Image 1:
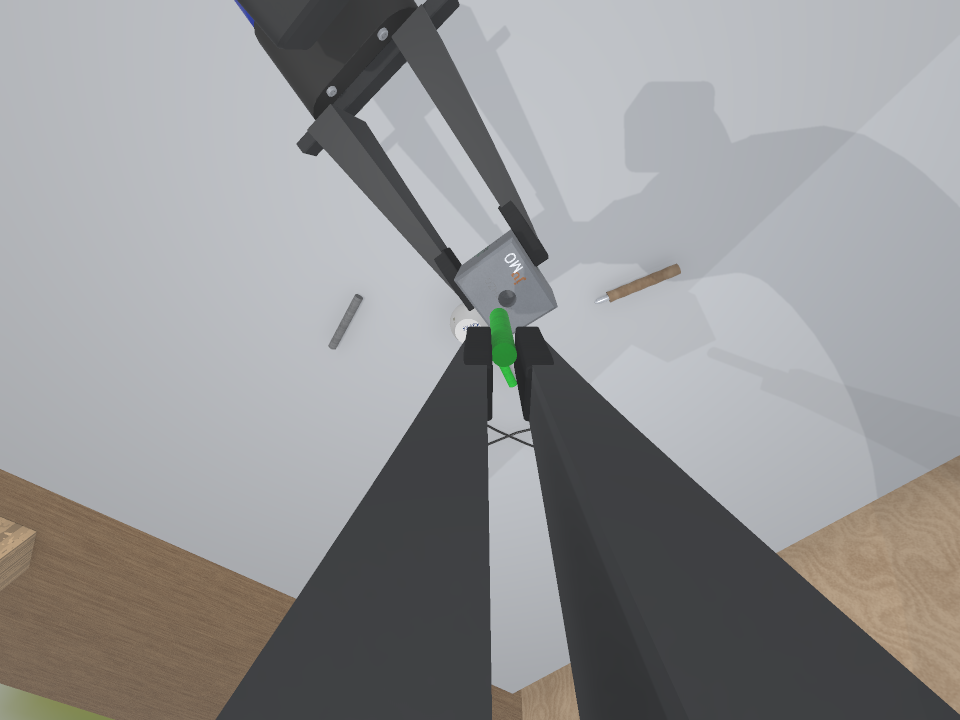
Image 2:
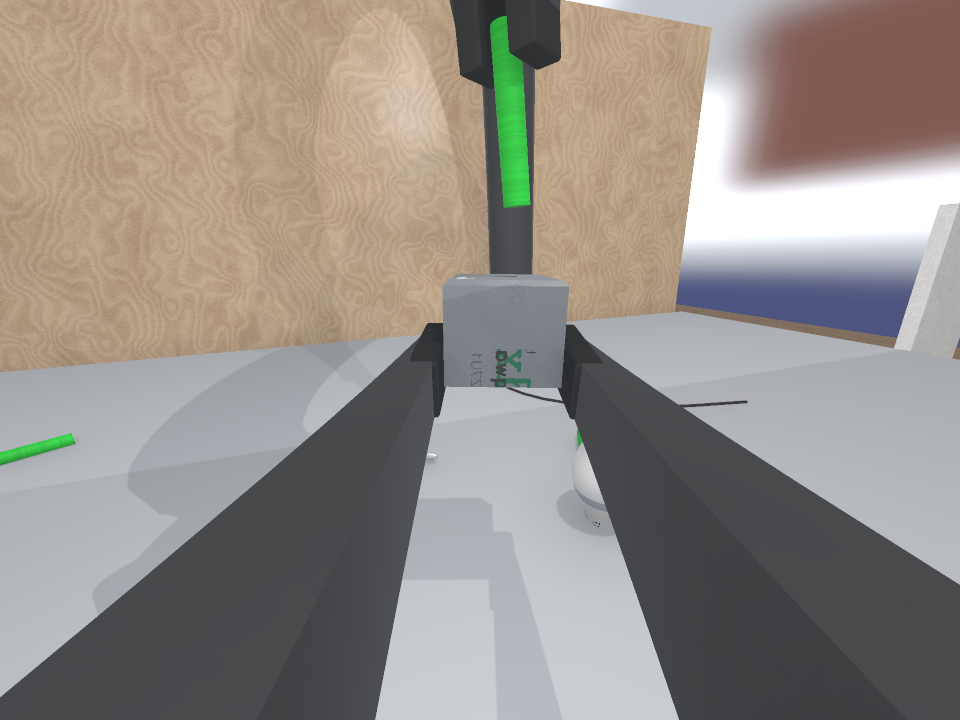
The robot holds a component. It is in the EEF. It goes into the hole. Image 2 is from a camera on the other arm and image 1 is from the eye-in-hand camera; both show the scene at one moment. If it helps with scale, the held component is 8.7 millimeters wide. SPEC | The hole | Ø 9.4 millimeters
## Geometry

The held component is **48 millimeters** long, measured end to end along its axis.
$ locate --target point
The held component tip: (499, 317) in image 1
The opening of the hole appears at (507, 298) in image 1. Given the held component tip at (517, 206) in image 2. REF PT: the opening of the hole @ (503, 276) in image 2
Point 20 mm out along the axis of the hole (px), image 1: (506, 312)
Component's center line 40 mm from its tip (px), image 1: (503, 347)
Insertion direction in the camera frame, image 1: [0.08, -0.47, 0.88]
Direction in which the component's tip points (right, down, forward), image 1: [0.01, -0.38, 0.92]
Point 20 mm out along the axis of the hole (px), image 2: (505, 214)
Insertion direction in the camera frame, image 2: [-0.01, 0.96, 0.28]
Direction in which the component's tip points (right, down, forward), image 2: [0.10, 0.94, 0.32]
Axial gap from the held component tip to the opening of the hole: 22.4 mm
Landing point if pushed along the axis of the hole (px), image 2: (514, 276)
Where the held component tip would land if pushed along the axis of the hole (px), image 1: (500, 301)
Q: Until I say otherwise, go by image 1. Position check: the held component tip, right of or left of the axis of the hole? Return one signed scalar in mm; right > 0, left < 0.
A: -3.4
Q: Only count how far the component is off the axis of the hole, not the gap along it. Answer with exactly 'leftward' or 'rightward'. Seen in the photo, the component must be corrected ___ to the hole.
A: rightward
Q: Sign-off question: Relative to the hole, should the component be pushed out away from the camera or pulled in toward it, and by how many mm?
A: In toward the camera, 1.5 mm
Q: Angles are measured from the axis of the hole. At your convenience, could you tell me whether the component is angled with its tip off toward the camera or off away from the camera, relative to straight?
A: Away
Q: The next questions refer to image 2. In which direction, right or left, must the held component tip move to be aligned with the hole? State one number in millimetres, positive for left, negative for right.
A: +3.6
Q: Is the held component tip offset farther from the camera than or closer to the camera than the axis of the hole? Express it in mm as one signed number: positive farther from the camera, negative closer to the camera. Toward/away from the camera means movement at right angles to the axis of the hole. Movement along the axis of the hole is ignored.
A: -0.7
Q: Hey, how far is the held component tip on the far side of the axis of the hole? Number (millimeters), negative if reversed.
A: -0.7
